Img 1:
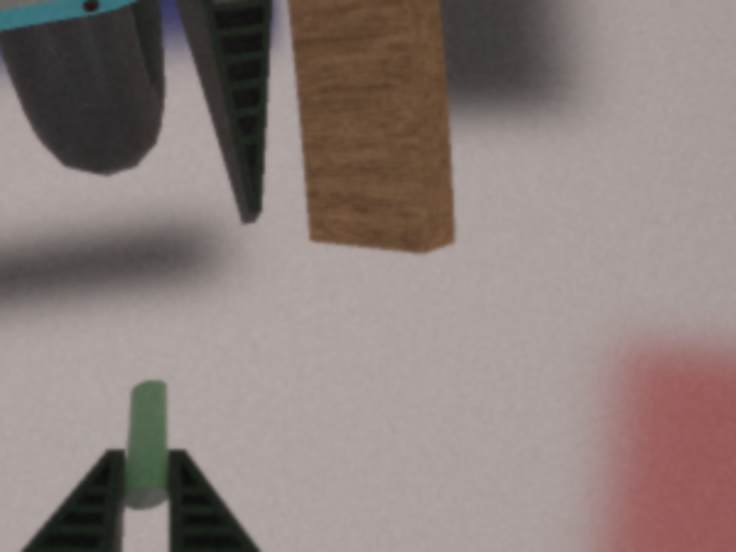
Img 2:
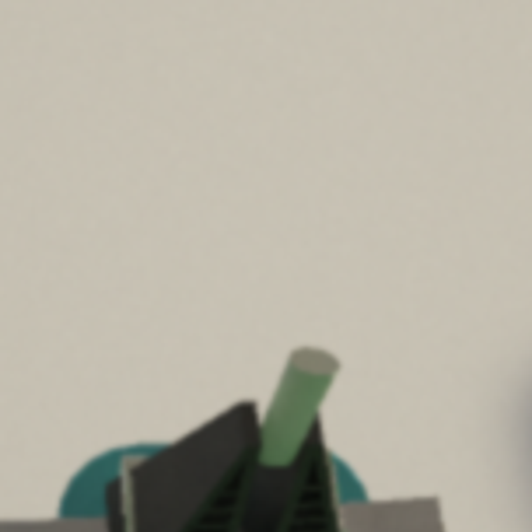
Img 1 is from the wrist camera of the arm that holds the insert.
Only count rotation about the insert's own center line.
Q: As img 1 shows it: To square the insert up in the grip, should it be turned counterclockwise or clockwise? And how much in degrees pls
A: clockwise, 15.5°
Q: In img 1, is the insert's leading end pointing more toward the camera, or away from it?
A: away
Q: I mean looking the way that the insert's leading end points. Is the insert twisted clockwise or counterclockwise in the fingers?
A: counterclockwise
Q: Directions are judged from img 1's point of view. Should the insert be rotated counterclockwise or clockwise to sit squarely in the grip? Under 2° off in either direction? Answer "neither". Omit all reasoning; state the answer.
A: clockwise
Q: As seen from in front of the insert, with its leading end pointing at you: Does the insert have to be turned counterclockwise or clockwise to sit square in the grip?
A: counterclockwise
